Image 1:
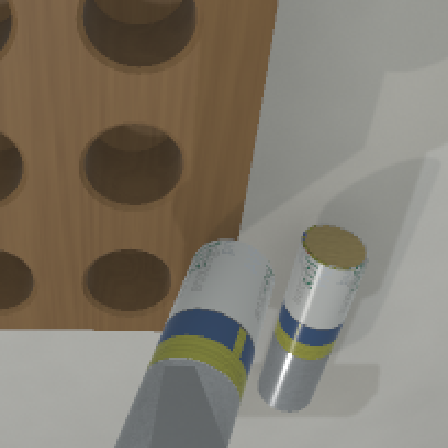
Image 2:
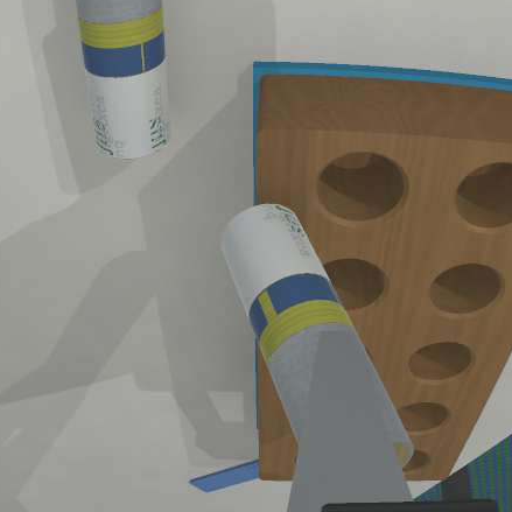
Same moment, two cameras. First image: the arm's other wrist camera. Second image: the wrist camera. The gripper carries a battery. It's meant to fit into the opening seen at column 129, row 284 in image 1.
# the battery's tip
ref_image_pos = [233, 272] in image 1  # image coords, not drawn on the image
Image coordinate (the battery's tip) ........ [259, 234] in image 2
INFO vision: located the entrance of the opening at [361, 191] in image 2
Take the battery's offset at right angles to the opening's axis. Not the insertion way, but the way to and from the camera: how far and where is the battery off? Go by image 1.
7.0 mm too close to the camera

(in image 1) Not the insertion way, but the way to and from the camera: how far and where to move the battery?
7.0 mm farther from the camera
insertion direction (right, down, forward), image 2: [0.00, -0.80, 0.60]
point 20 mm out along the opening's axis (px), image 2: [368, 244]
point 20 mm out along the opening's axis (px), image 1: [129, 342]
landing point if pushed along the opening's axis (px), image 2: [260, 220]
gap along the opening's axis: 5.8 mm
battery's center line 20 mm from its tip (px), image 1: [214, 327]

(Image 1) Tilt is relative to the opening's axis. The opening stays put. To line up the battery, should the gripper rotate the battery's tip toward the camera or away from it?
Rotate the tip 4° toward the camera.
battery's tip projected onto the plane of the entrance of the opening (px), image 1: [230, 257]

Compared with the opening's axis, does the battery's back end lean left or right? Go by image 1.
left

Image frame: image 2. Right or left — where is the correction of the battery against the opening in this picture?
Right

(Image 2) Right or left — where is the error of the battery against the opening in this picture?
Left
